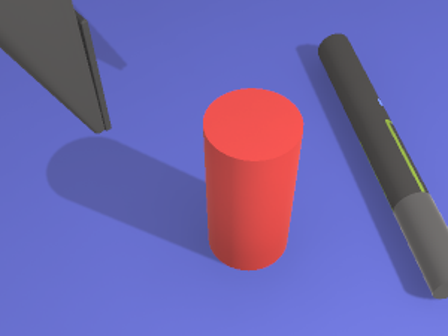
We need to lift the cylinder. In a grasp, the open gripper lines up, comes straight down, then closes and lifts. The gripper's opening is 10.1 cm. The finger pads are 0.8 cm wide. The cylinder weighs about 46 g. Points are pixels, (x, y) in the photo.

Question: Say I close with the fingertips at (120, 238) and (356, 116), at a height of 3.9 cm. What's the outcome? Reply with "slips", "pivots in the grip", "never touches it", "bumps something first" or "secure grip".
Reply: secure grip
